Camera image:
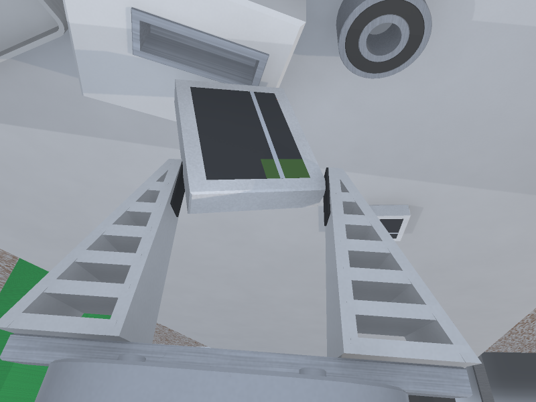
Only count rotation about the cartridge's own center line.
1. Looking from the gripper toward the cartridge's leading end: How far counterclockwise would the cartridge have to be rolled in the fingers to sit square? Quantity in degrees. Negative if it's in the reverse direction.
14
